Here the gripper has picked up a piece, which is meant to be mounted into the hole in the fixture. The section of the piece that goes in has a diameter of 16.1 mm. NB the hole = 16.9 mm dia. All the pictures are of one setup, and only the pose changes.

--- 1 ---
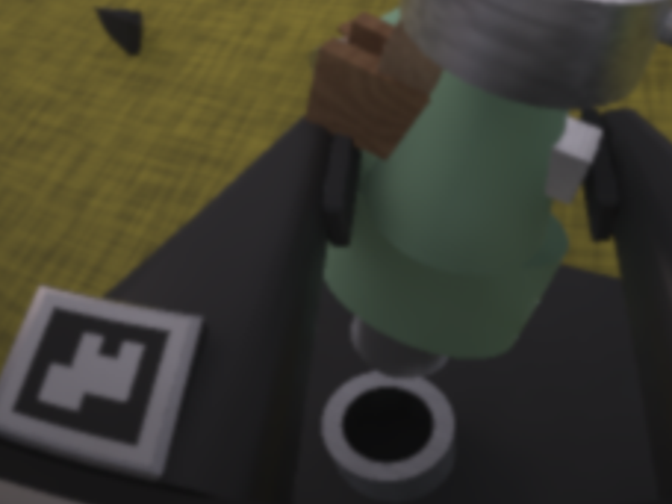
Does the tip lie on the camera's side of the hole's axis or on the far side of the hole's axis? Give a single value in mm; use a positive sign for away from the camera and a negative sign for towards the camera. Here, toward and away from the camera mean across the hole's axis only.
1.5
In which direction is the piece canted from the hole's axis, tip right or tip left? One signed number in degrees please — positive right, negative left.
-17.0
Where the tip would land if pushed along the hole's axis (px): [409, 413]

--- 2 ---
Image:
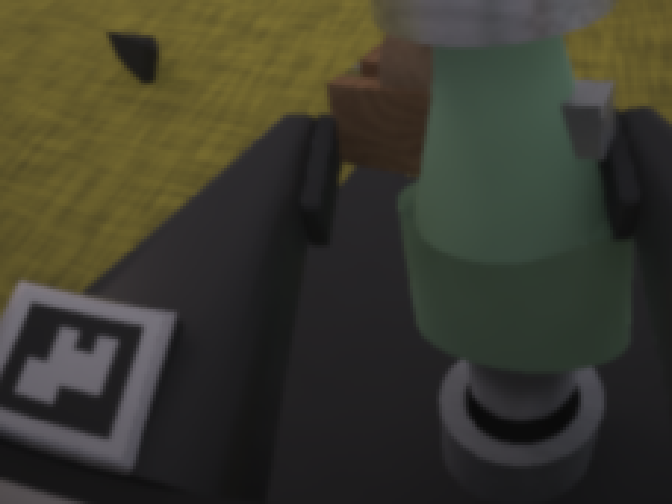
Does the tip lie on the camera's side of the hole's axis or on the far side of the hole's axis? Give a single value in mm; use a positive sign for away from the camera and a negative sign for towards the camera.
0.3
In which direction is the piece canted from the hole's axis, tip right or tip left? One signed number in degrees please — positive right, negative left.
5.6
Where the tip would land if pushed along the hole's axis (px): [523, 396]

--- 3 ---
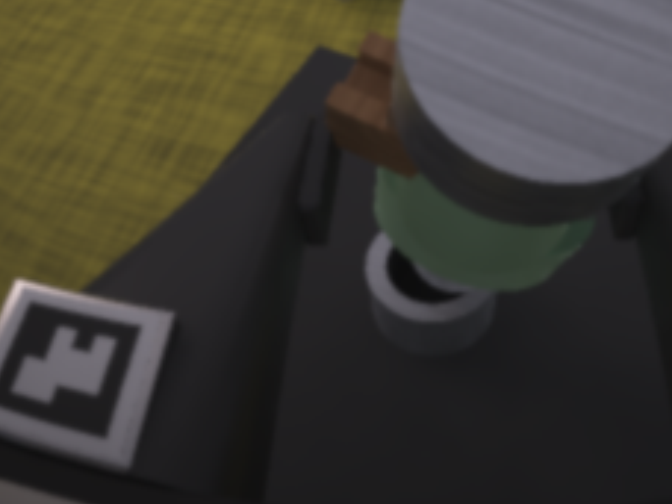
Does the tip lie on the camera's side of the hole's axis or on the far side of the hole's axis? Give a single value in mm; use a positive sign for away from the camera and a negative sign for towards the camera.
-1.9
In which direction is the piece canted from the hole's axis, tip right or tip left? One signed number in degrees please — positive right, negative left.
-6.1
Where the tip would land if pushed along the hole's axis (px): [454, 273]

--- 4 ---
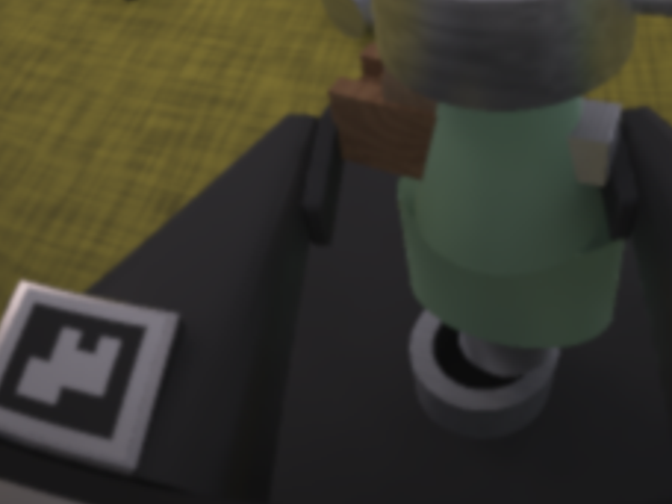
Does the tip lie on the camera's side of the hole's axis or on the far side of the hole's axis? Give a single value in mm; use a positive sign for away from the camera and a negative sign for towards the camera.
-1.5
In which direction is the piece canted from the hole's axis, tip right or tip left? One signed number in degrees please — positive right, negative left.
2.6
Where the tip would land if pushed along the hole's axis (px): [509, 354]
